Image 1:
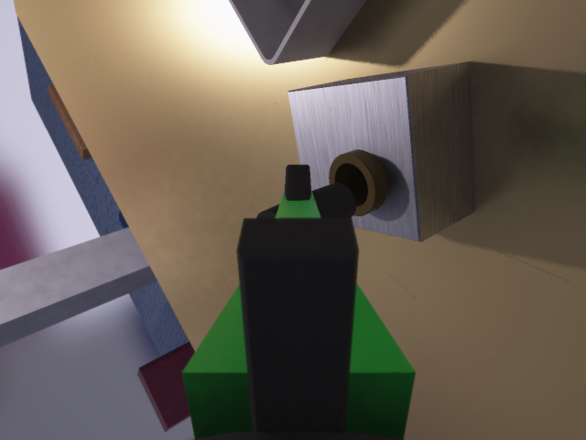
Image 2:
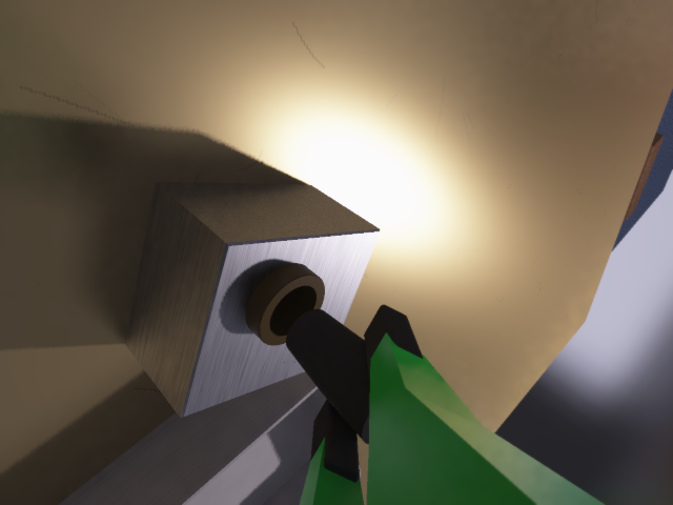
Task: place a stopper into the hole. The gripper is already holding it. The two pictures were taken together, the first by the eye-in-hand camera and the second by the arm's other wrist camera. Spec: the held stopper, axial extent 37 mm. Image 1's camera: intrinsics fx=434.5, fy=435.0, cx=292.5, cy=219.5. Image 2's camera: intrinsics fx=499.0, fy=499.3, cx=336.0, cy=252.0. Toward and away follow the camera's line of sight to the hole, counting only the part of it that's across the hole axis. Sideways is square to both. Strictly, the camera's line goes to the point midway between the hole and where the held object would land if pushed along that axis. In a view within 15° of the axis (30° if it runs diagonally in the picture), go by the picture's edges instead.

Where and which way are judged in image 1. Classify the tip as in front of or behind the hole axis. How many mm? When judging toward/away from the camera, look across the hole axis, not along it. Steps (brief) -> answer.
Image 1: tip at [340, 201], hole at [350, 185]
Image 2: tip at [307, 331], hole at [293, 311]
Let g be the gap along the axis, d the offset away from image 1's camera, and s the offset downward in image 1
s ≈ 4.4 mm
In image 1 it looks 6.0 mm out along the axis: 0.74 g + 0.67 d - 0.01 s = 6.0
In image 2 it looks 1.7 mm across the axis (down is positive): -0.85 d - 0.53 s = 1.7
Solving: g = 12.5 mm, d = -4.7 mm
=> 4.7 mm in front
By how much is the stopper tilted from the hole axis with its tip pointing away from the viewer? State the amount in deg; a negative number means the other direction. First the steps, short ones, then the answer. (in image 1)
Tip at [340, 201]
10 mm back along its center line: [324, 210]
If it were straight, that would be at [322, 208]
The difference has a component of 1.3 px toward the viewer
At about 1.59 px/mm, that's 1.3 / 1.59 = 0.8 mm
Its tail end leans asin(0.8 / 10) = 5° that way, so its tip points away from the viewer
=> +5
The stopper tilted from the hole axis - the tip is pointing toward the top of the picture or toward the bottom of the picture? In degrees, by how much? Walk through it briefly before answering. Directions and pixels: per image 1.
Tip at [340, 201]
10 mm back along its center line: [324, 210]
If it were straight, that would be at [322, 208]
The difference has a component of 1.9 px toward the bottom of the picture
At about 2.61 px/mm, that's 1.9 / 2.61 = 0.7 mm
Its tail end leans asin(0.7 / 10) = 4° that way, so its tip points toward the top of the picture
=> 4 deg up
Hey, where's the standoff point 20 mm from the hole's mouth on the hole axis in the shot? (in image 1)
[315, 199]
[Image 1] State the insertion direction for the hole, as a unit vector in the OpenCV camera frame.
[0.77, -0.32, 0.55]
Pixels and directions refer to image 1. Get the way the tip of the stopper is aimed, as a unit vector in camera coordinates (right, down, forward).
[0.70, -0.37, 0.61]
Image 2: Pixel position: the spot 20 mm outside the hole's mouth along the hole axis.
[335, 348]
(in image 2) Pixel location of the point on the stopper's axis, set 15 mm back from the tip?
[338, 361]
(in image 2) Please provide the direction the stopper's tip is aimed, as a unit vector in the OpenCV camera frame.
[-0.62, -0.46, 0.64]
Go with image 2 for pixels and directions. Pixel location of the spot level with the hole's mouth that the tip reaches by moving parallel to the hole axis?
[282, 308]
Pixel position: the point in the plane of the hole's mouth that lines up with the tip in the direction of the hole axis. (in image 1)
[361, 192]
